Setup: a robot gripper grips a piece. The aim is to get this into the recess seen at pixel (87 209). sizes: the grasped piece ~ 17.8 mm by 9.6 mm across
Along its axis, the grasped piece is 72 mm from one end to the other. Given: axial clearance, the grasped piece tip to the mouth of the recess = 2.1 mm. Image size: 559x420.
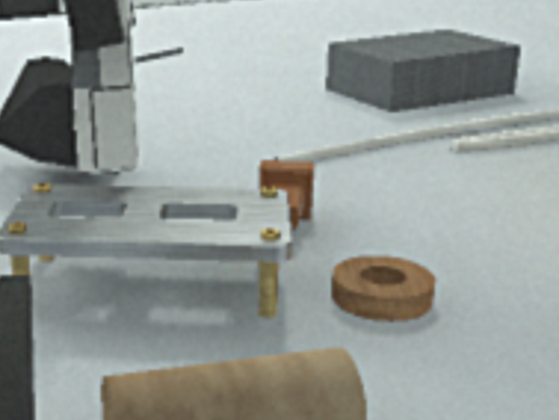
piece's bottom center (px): (110, 171)
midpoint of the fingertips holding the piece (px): (107, 37)
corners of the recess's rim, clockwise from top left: (54, 200), (127, 202), (121, 218), (45, 216)
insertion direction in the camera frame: [0.02, 0.92, 0.39]
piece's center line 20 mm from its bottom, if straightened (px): (108, 106)
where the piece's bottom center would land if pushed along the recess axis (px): (110, 177)
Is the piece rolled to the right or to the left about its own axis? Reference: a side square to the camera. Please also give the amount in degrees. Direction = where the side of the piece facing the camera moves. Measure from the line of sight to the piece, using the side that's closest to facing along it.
9 deg left
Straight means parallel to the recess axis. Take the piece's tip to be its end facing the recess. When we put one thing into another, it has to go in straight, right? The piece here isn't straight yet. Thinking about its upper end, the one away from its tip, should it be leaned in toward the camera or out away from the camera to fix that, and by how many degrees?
In toward the camera, 20 degrees.
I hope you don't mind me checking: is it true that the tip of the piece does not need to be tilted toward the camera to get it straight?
Yes
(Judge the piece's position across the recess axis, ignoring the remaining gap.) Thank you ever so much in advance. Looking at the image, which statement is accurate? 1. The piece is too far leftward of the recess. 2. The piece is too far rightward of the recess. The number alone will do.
2
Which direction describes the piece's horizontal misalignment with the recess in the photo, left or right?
Right
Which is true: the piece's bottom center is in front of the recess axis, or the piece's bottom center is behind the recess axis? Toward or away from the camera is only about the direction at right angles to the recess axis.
behind
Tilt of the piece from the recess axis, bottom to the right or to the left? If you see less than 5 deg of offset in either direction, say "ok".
ok
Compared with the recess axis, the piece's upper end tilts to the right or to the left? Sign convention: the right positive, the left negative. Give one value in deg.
-2
